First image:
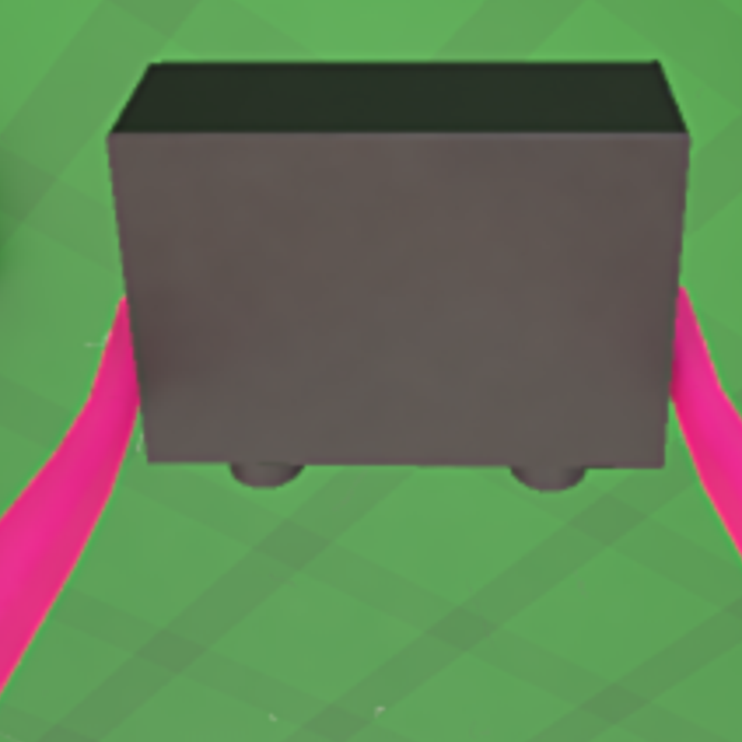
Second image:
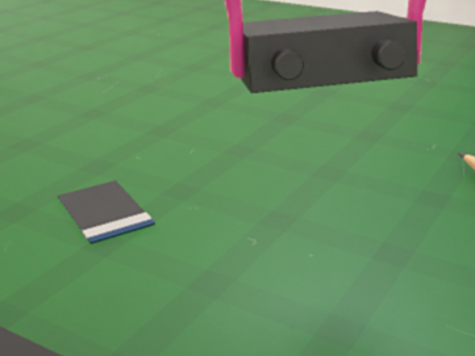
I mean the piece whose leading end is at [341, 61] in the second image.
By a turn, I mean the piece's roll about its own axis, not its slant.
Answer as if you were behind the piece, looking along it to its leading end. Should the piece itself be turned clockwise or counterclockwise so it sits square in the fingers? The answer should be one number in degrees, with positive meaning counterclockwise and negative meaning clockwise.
3
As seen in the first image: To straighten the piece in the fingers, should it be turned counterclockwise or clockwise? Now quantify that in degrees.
counterclockwise, 3 deg
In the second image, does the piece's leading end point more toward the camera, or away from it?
toward
